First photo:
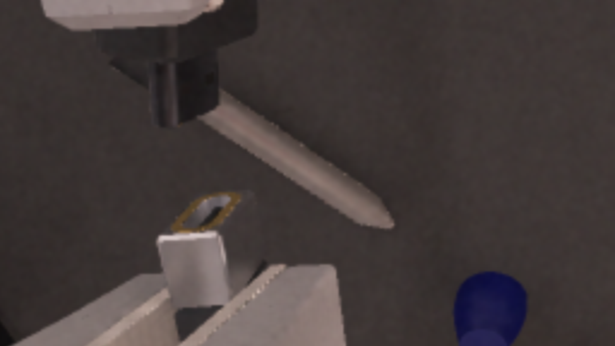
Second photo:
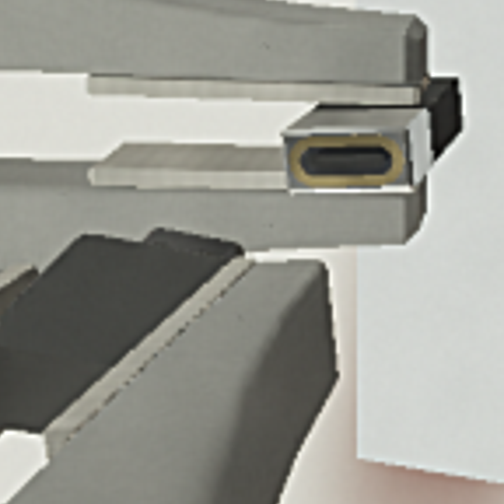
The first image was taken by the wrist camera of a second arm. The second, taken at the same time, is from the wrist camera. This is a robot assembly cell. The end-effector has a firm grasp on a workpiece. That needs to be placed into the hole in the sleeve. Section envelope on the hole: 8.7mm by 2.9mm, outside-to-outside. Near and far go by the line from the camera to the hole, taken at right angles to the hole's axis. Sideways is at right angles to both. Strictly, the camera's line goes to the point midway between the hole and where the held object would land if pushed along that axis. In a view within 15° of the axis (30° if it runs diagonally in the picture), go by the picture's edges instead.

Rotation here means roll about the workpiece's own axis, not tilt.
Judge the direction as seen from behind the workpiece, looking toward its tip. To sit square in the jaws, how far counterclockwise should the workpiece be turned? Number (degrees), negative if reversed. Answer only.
14
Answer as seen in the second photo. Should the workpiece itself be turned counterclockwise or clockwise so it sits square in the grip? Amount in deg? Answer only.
14° counterclockwise
